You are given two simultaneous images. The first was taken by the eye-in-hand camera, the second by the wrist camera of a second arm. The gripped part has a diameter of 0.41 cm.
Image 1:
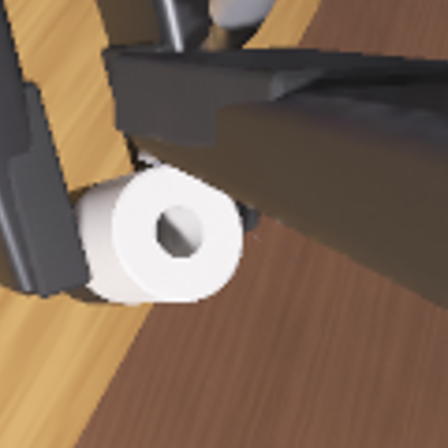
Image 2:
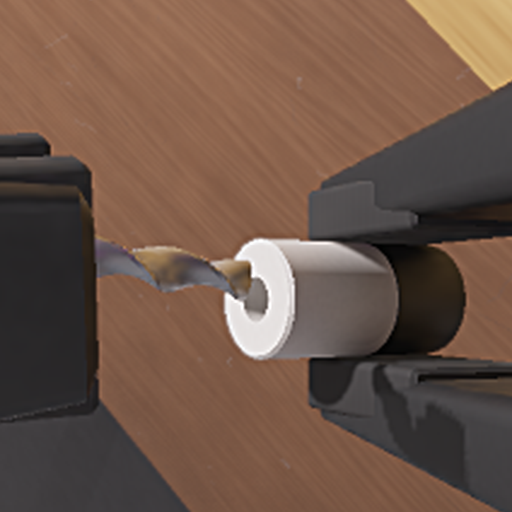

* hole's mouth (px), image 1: [179, 231]
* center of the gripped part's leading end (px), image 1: [160, 152]
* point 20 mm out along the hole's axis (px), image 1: [275, 217]
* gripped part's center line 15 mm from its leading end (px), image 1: [196, 85]
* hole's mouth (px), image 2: [255, 299]
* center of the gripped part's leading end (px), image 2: [244, 280]
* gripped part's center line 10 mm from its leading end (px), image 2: [172, 270]
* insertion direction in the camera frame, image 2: [0.90, 0.00, 0.43]
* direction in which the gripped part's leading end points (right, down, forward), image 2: [0.74, 0.08, 0.67]
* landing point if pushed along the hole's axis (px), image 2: [298, 281]
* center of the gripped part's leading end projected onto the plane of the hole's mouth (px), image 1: [135, 160]
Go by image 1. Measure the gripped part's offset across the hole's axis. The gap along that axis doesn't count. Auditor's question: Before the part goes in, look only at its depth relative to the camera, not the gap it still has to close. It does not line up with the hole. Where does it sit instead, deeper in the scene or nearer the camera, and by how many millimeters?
Nearer the camera, 2.4 mm
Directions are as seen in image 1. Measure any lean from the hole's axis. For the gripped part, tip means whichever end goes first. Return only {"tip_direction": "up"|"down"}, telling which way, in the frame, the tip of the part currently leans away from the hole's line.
{"tip_direction": "down"}
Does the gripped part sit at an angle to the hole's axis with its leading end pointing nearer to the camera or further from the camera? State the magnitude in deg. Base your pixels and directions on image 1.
further, 6 deg
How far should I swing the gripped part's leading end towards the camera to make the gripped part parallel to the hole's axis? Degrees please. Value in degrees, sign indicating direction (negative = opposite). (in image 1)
6
